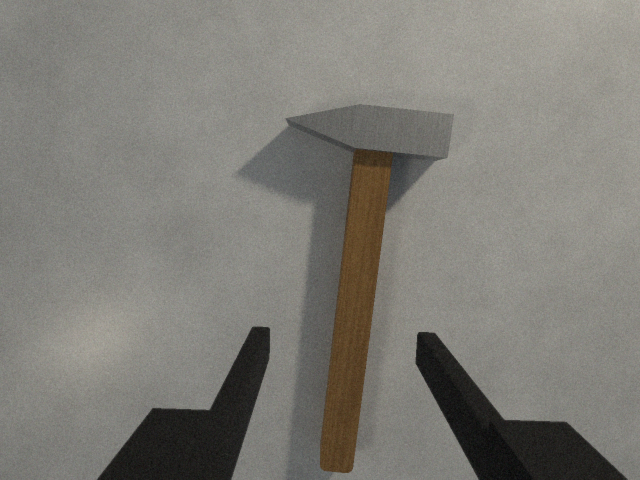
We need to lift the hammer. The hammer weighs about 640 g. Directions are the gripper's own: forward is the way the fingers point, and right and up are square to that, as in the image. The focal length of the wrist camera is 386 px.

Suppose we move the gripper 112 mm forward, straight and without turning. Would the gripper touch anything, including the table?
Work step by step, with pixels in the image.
Path of the gripper's tip: (342, 345) to (333, 279)
Height above the table: 151 mm to 39 mm
Nothing is in the way.
Answer: No.
